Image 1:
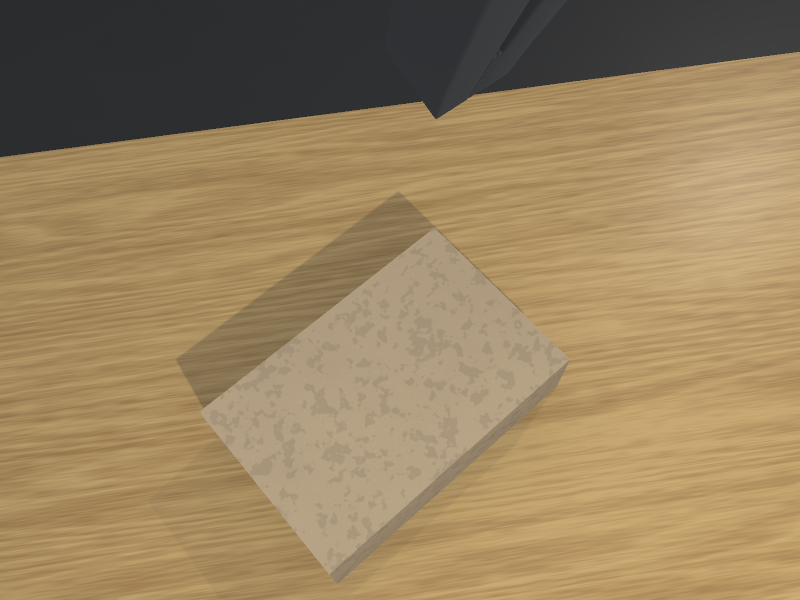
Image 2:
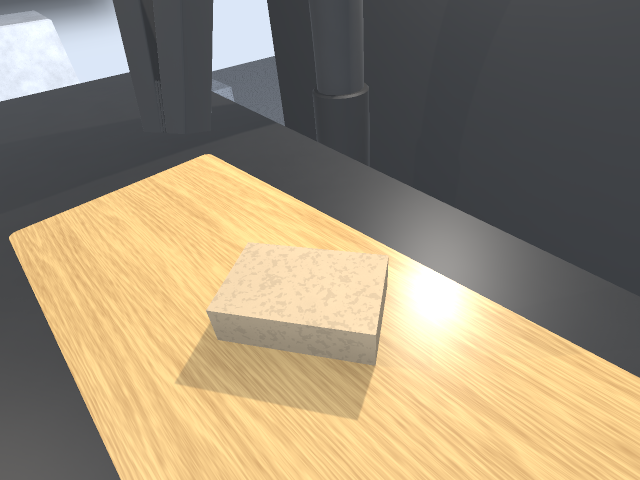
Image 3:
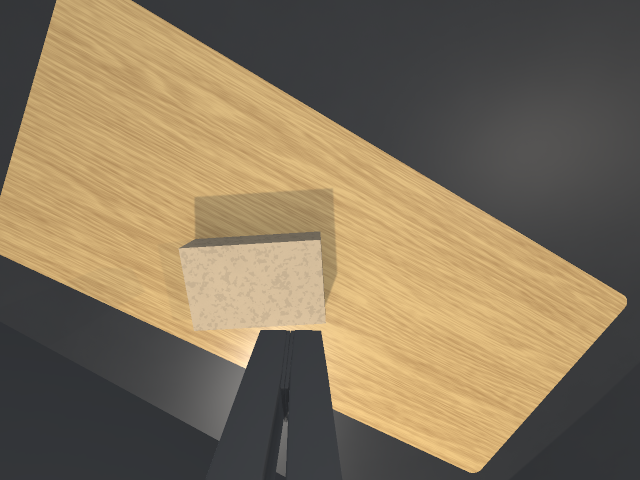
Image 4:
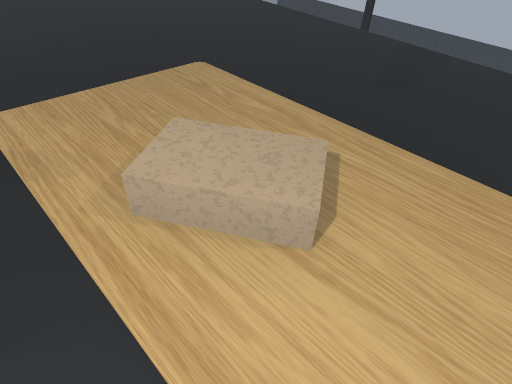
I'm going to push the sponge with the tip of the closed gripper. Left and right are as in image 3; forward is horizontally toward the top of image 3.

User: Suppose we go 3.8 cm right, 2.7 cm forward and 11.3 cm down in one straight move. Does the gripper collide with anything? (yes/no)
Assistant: no
